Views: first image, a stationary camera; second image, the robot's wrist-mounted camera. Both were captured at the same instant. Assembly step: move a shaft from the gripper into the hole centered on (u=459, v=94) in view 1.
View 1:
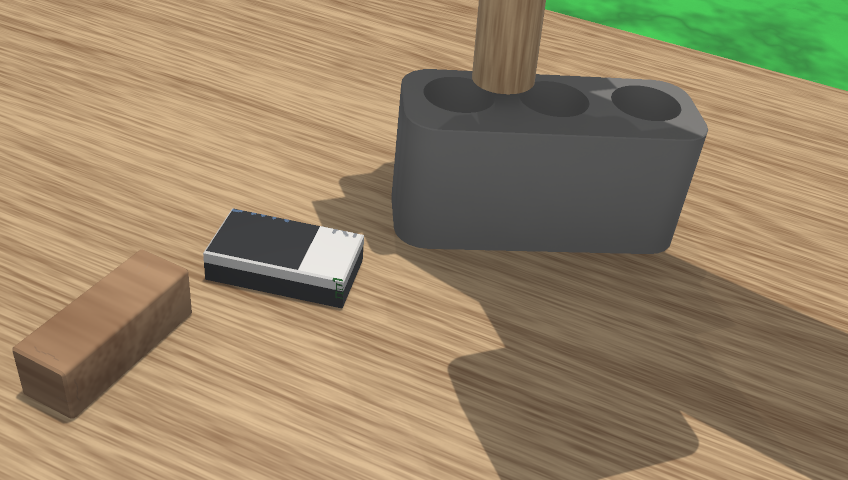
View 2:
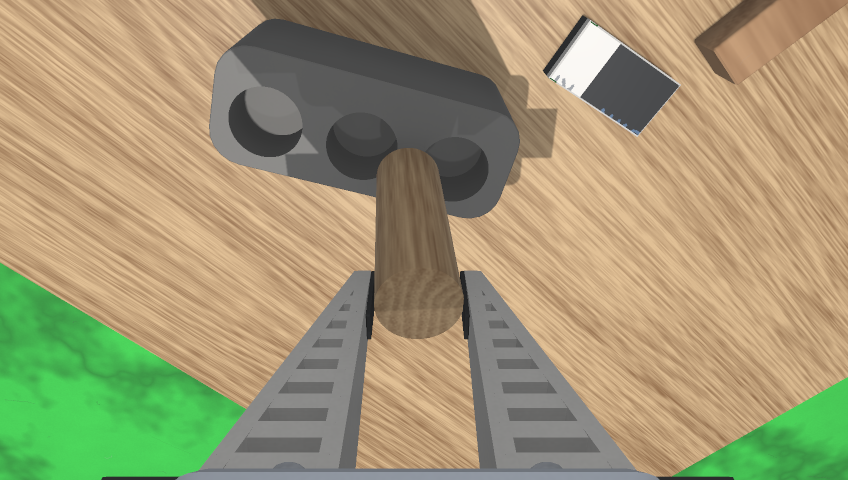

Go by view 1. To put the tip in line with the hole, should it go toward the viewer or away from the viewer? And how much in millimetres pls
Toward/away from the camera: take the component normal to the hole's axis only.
7.5 mm toward
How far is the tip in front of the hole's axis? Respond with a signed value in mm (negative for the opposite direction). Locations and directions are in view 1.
-7.5
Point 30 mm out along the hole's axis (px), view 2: (460, 211)
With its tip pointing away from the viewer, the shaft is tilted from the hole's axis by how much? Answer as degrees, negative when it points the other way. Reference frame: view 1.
0
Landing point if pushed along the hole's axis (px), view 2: (407, 172)
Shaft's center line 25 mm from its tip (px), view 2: (411, 213)
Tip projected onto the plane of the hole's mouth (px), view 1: (501, 89)
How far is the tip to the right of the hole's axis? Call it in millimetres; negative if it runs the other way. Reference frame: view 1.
+13.5
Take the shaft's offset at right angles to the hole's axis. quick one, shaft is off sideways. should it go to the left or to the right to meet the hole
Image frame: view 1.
to the left
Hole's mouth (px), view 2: (453, 170)
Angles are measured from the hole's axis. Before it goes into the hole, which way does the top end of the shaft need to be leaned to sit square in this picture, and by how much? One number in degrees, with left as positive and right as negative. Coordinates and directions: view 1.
-2°
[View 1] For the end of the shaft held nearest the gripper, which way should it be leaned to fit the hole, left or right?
right
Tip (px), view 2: (407, 177)
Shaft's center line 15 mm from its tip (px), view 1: (508, 36)
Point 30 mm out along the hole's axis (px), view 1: (470, 7)
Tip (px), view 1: (503, 78)
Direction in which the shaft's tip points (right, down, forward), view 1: [-0.05, 0.79, 0.62]
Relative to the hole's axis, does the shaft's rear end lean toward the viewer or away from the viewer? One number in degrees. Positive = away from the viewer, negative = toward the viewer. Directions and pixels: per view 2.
+1
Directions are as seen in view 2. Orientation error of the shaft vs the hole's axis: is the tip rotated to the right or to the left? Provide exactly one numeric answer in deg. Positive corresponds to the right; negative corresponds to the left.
-2
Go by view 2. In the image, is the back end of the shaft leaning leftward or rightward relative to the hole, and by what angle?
Rightward, 2°
